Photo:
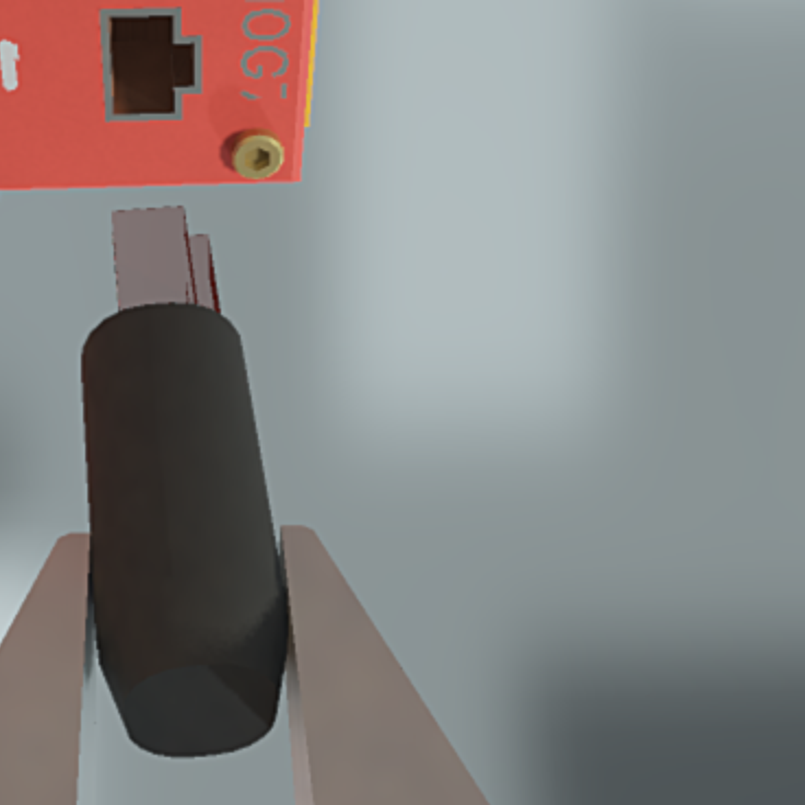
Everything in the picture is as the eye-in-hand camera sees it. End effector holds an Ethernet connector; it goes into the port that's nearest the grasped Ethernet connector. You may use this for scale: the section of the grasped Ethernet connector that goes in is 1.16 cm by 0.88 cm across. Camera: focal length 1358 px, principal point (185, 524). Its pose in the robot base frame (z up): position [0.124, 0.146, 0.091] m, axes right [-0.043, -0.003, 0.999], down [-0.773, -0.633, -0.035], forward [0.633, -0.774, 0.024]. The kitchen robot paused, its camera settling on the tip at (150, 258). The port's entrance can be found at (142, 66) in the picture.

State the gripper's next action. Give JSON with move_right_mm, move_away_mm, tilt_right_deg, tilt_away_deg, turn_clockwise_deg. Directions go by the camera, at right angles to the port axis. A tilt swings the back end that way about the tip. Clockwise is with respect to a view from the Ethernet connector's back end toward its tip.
{"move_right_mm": 0.0, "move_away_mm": 0.0, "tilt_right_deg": -3, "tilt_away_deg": 1, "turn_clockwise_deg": 1}
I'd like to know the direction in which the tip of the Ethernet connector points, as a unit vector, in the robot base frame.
[1.00, -0.03, -0.05]
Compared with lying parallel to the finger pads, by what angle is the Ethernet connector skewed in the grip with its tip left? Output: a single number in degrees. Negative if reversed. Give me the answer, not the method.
3.5
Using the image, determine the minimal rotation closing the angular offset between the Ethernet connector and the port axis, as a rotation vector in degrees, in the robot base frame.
[0, -3, 2]
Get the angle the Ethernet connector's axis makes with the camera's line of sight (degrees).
38.1
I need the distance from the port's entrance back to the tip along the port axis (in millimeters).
32
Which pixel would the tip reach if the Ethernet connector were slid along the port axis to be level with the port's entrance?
(142, 66)
